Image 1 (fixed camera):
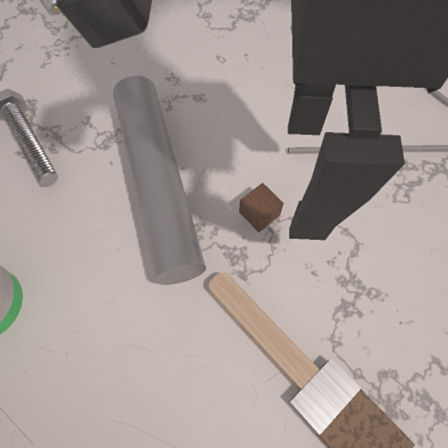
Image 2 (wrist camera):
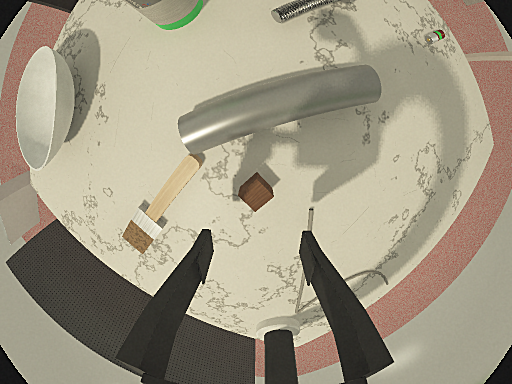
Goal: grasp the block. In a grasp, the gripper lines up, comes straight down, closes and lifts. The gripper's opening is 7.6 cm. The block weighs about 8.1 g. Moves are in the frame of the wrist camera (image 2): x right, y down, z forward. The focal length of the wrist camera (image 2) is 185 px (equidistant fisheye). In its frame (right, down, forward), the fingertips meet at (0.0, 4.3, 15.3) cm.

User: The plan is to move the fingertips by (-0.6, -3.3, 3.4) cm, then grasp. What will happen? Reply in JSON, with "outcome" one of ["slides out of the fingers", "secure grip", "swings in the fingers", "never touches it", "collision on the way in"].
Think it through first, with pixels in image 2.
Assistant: Open fingertips: (213, 200) and (287, 201)
Their height above the table: 1.3 cm
Way in: clear.
The fingers overlap it by 1.0 cm from their tips.
Width at the pads: 3.4 cm
Once gripped, the pads press on it head-on.
Weight: about 8.1 g
Center of mass: (256, 191), 0.6 cm horizontally from the middle of where it's gripped
The pads can hold that.
Answer: {"outcome": "secure grip"}

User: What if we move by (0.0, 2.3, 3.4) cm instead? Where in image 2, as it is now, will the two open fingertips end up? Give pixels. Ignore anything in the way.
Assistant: (220, 253) and (292, 254)

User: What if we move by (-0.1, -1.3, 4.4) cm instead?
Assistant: (220, 218) and (290, 219)
